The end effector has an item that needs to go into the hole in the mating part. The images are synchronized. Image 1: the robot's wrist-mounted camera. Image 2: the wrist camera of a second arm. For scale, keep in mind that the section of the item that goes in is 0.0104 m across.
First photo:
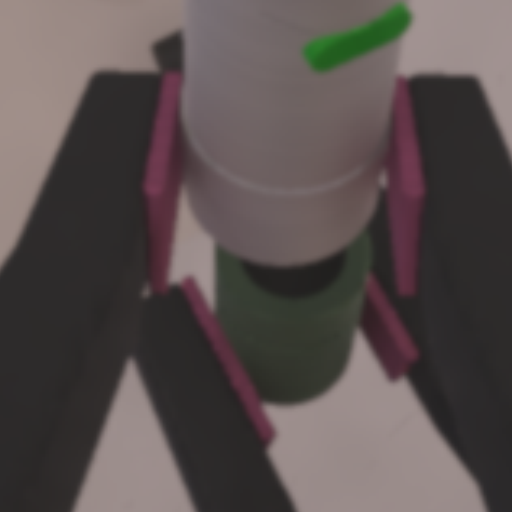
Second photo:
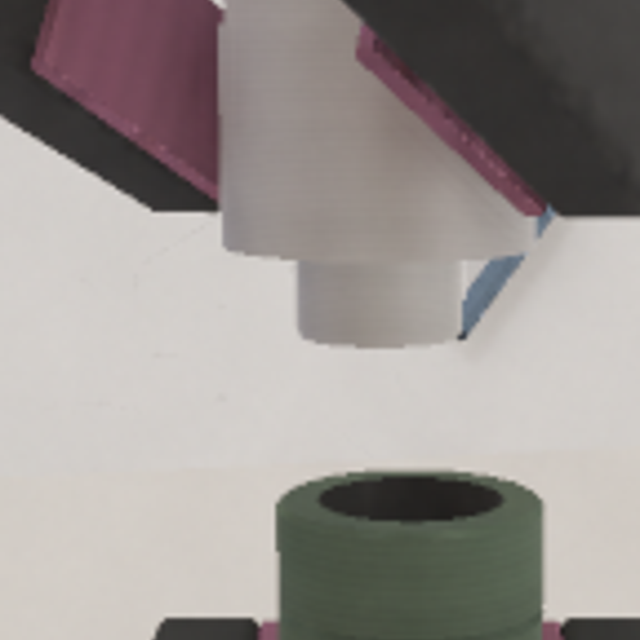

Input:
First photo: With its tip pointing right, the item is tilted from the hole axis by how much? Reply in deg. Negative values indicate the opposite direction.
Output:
0
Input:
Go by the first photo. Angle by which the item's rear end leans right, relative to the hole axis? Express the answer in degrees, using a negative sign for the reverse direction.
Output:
0
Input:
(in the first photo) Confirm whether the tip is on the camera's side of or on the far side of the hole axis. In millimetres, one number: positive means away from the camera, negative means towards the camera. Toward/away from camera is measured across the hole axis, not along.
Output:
-0.7
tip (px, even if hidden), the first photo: (278, 204)
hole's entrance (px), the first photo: (292, 248)
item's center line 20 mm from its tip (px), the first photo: (288, 95)
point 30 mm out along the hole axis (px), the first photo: (309, 93)
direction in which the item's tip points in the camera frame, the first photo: [-0.05, 0.62, 0.78]
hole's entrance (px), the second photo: (410, 498)
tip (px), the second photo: (379, 335)
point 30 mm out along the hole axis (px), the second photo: (411, 16)
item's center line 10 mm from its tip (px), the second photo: (379, 175)
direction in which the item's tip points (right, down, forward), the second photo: [-0.01, 0.97, 0.23]
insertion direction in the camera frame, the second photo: [-0.01, 0.97, 0.23]
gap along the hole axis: 10.5 mm
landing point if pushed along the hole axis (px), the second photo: (380, 496)
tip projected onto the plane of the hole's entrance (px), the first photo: (274, 252)
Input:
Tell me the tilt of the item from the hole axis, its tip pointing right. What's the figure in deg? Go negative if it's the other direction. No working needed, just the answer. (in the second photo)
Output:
0
